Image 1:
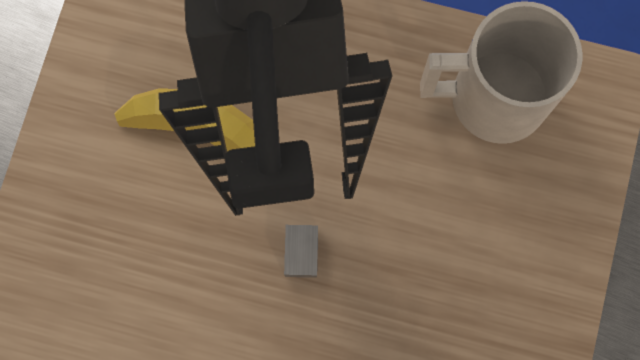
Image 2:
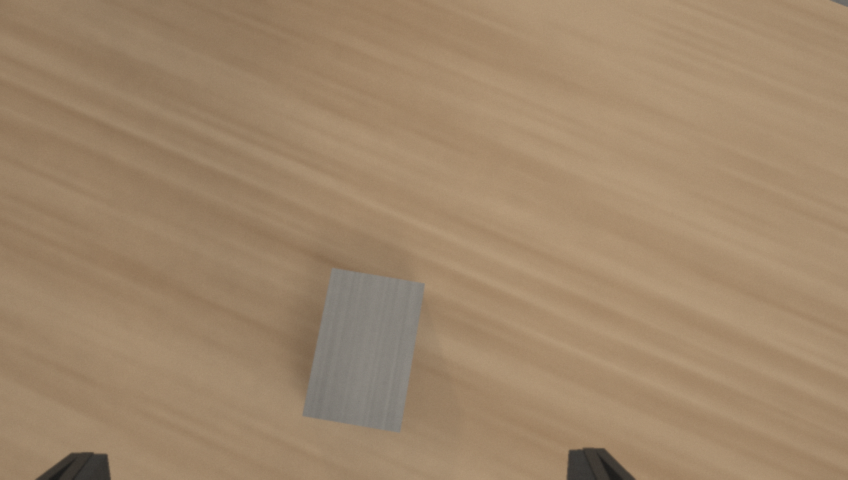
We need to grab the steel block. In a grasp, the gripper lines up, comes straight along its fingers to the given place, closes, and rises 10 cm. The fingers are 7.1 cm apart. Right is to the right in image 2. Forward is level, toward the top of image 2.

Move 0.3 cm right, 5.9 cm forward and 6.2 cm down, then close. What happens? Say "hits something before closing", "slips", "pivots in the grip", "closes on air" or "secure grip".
closes on air
